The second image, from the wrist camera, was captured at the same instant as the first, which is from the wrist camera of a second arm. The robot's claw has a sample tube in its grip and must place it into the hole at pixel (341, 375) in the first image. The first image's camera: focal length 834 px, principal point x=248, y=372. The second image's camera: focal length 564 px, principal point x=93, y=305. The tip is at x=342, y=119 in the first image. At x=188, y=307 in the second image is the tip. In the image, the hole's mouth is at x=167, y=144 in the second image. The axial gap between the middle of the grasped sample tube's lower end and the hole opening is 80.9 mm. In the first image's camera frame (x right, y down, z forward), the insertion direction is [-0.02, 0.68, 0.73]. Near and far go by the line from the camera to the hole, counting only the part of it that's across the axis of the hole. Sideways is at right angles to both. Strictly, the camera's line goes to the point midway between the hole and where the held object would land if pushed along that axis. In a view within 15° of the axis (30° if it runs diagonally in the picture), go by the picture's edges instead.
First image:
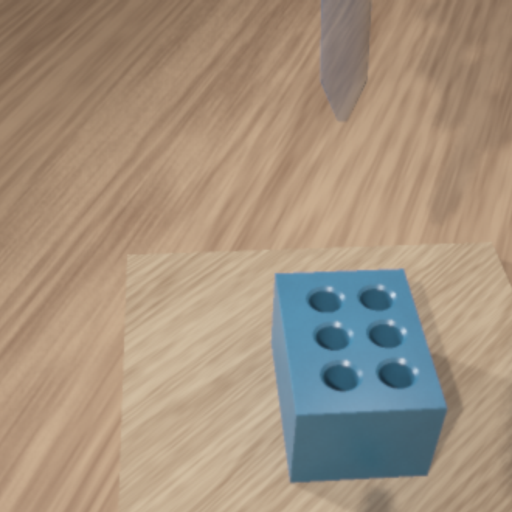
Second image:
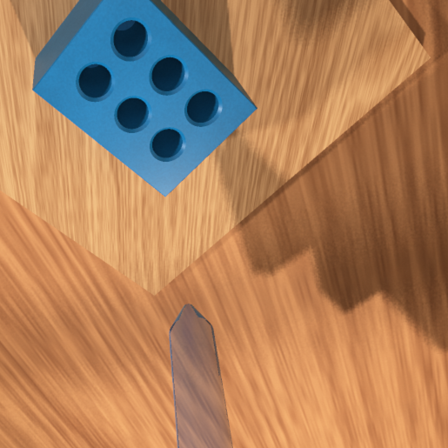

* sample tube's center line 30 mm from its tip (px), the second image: x=199, y=405
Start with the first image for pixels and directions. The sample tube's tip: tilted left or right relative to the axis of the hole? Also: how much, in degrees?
right, 4 degrees
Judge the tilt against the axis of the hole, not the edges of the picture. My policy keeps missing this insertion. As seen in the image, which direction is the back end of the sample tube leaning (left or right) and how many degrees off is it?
Left, 4 degrees
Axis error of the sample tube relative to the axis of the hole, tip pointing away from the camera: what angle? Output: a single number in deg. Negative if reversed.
-4
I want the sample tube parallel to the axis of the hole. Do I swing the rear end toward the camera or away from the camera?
toward
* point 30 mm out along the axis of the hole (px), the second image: x=182, y=187
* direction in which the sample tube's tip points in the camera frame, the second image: [0.05, -0.64, 0.77]
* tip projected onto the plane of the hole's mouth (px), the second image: x=146, y=156
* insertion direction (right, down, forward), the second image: [-0.05, -0.65, 0.76]
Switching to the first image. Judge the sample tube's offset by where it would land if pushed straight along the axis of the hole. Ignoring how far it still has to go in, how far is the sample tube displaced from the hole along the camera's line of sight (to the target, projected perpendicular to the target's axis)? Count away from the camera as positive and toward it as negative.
+1 mm
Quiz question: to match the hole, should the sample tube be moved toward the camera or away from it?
Toward it
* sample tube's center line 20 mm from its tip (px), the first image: x=345, y=27
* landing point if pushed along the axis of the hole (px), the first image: x=314, y=370
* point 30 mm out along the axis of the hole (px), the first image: x=352, y=298
